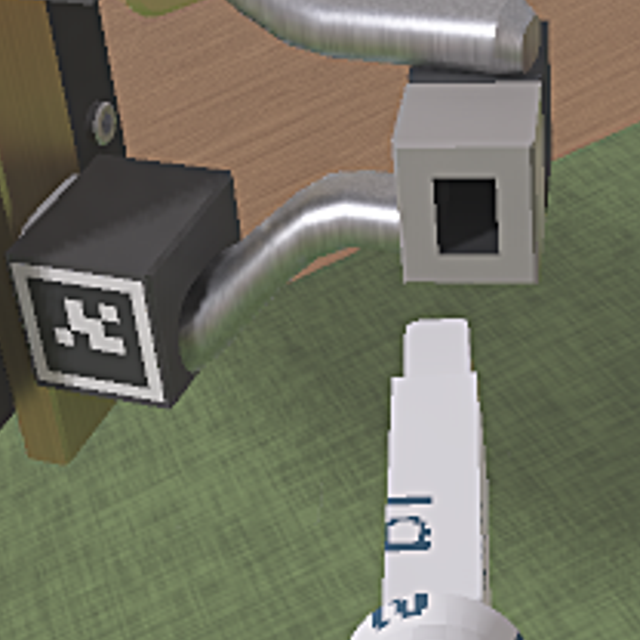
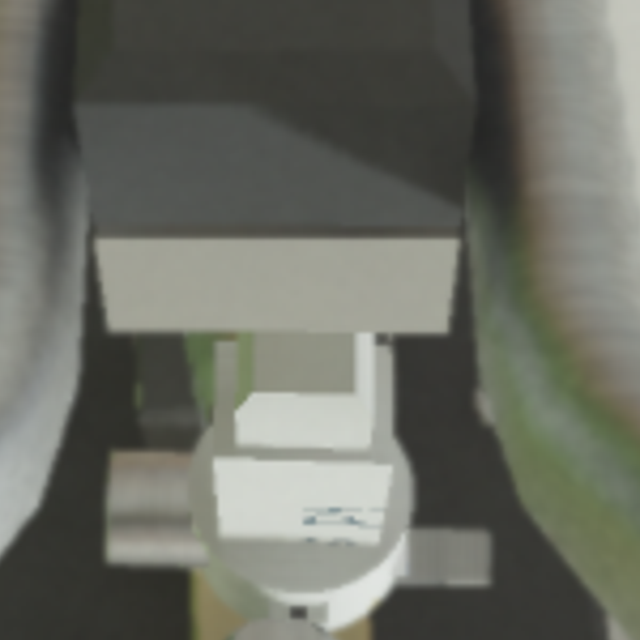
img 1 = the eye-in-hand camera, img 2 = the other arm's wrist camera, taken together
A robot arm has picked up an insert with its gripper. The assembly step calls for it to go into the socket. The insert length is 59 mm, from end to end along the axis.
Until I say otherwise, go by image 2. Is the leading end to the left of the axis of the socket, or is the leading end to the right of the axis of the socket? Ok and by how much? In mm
1.4 mm right

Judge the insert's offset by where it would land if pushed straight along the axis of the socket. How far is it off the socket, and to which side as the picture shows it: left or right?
1.4 mm to the right

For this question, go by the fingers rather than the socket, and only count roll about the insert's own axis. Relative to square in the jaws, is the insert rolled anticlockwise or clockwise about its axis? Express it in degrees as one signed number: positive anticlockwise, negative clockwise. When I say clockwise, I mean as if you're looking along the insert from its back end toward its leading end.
5

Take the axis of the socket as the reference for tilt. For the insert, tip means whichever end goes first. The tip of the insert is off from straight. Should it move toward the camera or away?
away

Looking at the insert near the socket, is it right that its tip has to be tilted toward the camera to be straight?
No
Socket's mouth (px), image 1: (466, 216)
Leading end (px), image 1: (440, 347)
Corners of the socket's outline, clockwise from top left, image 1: (432, 177), (495, 177), (499, 254), (438, 254)
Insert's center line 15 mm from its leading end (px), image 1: (440, 481)
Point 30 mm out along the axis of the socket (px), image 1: (427, 446)
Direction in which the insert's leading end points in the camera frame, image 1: [0.04, -0.58, 0.82]
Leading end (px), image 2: (305, 357)
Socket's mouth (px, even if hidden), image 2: (275, 196)
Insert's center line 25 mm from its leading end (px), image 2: (300, 463)
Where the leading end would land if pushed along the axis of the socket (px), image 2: (306, 195)
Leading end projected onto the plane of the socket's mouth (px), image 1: (465, 203)

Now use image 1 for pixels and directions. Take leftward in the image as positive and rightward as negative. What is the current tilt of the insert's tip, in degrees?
6°

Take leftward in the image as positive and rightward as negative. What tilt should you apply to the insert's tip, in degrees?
-6°

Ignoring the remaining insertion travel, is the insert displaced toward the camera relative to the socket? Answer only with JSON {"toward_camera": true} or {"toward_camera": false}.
{"toward_camera": true}

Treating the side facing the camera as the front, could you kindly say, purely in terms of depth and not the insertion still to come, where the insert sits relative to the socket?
In front of it
